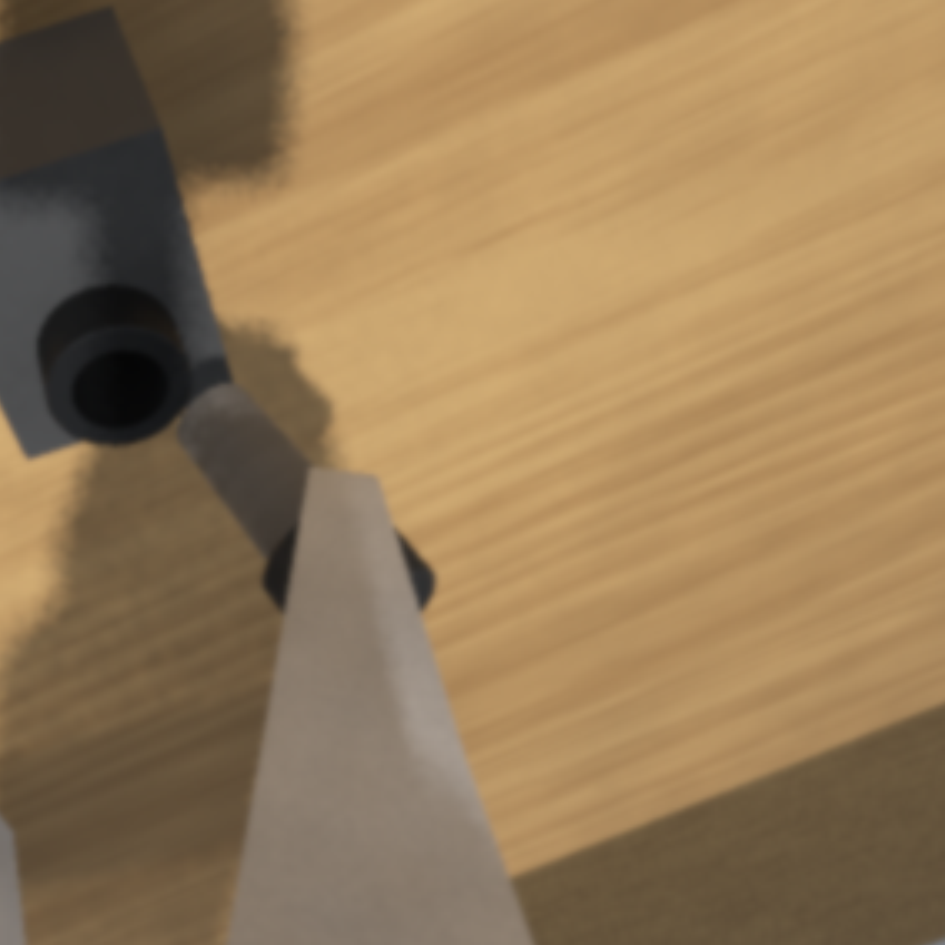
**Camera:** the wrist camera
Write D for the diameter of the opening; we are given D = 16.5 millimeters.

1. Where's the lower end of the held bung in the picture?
(212, 416)

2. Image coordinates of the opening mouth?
(120, 390)

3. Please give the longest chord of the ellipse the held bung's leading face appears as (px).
85 px

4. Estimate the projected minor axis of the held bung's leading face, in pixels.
45 px

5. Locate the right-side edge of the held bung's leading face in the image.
(247, 394)

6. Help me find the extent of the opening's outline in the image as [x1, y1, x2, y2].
[71, 349, 168, 429]

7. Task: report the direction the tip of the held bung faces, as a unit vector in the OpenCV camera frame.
[-0.56, -0.72, 0.41]

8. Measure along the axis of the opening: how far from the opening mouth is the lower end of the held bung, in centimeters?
0.92 cm

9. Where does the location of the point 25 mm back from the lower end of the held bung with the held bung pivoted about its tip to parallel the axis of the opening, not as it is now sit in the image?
(248, 519)

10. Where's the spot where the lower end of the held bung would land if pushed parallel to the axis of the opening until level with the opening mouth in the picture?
(200, 382)

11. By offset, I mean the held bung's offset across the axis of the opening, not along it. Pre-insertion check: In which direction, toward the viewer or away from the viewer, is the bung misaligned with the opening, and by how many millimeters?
Away from the viewer, 3.3 mm

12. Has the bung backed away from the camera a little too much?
Yes

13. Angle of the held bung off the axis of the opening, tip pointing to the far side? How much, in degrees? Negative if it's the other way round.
-14.4

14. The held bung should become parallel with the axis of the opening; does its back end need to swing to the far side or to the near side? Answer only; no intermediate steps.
near side

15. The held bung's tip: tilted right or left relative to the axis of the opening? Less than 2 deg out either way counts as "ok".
left

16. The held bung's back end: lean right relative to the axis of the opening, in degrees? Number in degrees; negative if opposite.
17.9
